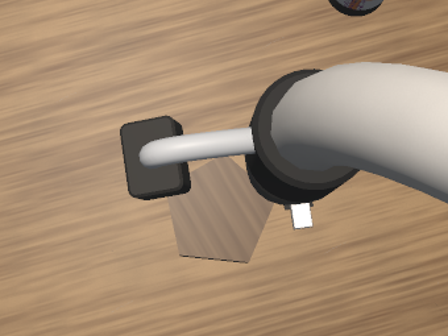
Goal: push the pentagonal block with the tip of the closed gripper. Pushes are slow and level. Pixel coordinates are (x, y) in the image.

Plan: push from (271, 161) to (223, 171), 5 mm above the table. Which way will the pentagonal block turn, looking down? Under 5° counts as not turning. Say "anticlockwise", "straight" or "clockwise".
anticlockwise
